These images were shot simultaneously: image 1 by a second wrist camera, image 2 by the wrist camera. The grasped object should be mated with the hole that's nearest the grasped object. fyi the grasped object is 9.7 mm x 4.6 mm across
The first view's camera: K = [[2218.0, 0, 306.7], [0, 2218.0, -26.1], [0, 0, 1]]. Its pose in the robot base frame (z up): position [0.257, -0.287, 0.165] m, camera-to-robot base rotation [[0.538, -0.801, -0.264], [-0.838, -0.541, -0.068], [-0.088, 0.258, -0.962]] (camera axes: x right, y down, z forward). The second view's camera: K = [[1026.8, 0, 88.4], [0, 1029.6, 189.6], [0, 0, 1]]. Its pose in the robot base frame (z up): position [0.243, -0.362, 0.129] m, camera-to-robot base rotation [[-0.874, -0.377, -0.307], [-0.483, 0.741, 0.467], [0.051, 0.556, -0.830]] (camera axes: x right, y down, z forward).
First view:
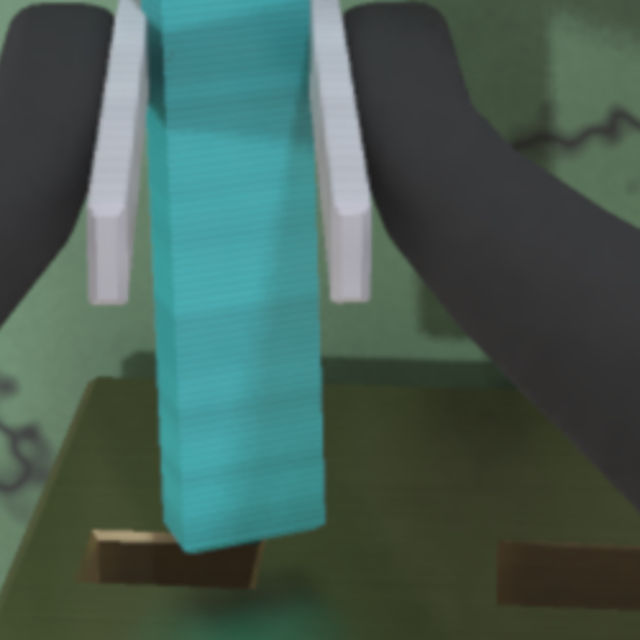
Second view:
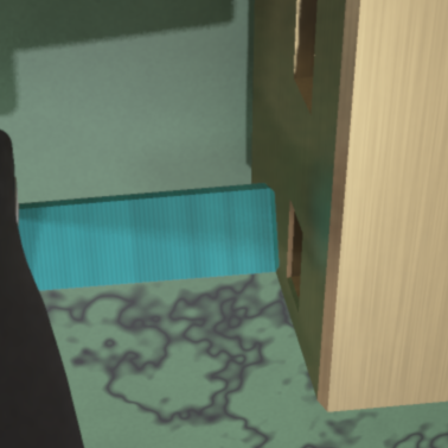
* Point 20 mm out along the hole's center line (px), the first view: (164, 281)
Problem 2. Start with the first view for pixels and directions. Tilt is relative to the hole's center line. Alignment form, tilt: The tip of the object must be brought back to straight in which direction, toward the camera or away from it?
The tip must be brought back 3° away from the camera.
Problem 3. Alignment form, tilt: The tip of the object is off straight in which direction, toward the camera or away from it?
The tip is off straight by 3° toward the camera.
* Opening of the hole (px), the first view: (171, 559)
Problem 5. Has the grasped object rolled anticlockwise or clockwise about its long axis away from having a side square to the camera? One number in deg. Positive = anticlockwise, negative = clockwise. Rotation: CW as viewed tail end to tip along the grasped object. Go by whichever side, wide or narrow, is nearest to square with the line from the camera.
+18
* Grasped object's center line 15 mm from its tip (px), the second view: (146, 236)
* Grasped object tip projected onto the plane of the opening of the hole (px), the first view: (245, 564)
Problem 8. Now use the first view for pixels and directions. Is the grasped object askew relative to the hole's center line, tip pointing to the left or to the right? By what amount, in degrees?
1 degree right
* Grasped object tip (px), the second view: (274, 226)
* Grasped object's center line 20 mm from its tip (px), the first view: (234, 243)
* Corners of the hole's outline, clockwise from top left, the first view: (97, 533), (258, 540), (248, 585), (81, 578)
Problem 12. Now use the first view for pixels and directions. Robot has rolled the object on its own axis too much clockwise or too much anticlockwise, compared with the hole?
anticlockwise
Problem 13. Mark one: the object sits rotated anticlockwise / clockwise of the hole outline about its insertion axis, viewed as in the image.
anticlockwise
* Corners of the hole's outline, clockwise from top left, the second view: (290, 204), (301, 233), (297, 308), (287, 277)
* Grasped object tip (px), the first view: (244, 530)
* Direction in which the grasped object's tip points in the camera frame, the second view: [1.00, -0.08, -0.05]
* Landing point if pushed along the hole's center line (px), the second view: (296, 224)
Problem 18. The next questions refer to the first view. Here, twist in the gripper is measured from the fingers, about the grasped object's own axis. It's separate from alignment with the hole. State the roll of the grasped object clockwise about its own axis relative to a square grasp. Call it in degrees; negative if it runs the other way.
-19
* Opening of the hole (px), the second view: (294, 256)
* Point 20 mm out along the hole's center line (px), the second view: (127, 271)
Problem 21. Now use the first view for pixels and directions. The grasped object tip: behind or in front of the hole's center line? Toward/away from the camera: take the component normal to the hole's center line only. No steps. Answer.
In front
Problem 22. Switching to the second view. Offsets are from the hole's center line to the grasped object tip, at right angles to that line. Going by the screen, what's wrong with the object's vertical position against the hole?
It's high
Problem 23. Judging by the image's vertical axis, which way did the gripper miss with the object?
Up
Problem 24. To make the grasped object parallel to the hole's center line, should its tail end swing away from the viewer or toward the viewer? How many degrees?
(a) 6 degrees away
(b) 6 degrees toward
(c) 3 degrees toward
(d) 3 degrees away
c
